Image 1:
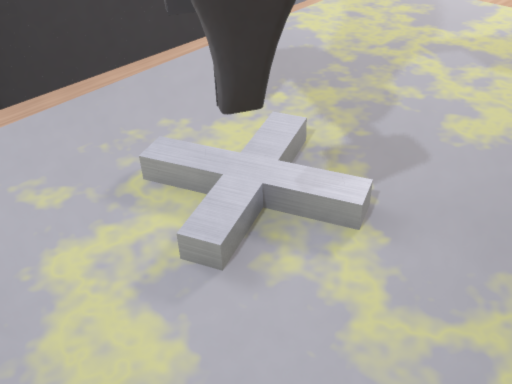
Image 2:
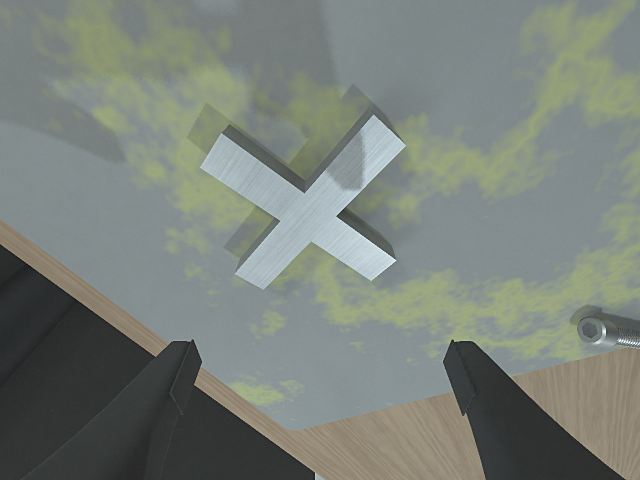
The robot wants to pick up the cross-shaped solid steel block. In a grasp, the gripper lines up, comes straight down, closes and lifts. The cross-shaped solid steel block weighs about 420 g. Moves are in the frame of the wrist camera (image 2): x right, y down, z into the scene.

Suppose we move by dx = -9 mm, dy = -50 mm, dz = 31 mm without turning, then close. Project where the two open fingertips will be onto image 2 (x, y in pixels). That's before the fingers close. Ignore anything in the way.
(205, 217) and (398, 217)

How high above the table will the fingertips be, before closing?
22 mm

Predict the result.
The fingers miss it, and close on air.

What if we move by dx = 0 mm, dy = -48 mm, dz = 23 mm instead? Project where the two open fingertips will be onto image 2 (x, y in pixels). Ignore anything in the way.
(219, 220) and (424, 220)

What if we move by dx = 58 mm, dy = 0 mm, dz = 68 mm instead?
(343, 307) and (496, 307)
